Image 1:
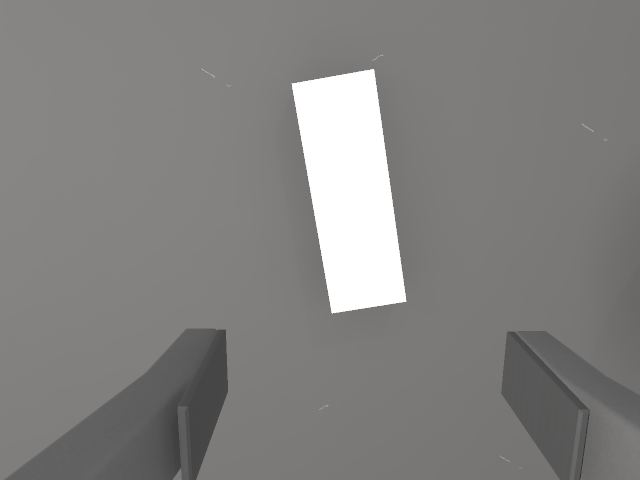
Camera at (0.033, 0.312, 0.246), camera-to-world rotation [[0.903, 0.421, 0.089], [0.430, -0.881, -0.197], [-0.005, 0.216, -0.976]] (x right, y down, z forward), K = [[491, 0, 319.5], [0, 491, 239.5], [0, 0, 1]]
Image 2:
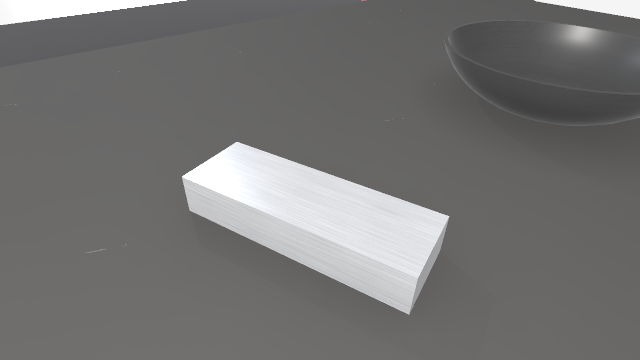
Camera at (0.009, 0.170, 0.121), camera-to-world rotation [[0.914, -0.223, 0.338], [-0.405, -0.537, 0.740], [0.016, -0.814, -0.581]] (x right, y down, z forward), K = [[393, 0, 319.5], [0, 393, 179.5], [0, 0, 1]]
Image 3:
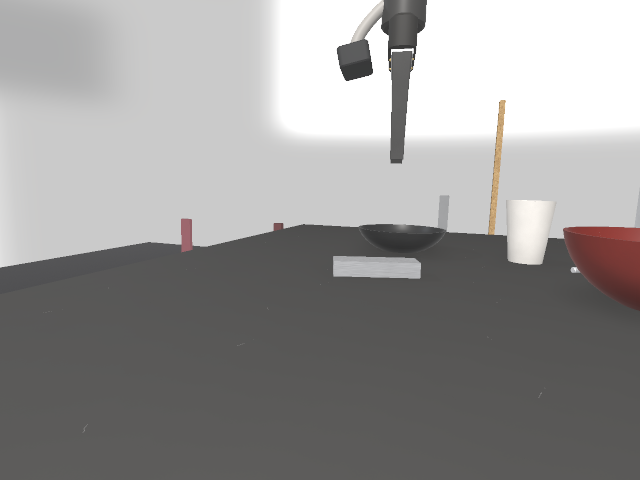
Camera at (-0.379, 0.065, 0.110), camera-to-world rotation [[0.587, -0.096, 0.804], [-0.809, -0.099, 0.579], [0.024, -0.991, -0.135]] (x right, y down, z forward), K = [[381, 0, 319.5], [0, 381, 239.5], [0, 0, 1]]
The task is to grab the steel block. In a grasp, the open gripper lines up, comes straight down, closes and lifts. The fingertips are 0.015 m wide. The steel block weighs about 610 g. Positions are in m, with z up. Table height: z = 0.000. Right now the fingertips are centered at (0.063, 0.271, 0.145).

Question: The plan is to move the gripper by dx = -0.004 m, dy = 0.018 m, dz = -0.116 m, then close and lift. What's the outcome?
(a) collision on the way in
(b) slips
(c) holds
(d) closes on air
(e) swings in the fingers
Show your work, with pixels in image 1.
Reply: Open fingertips: (284, 205) and (422, 206)
Their height above the table: 0.028 m
Way in: clear.
Between the pads: nothing. They close 0.009 m short of it.
Answer: d
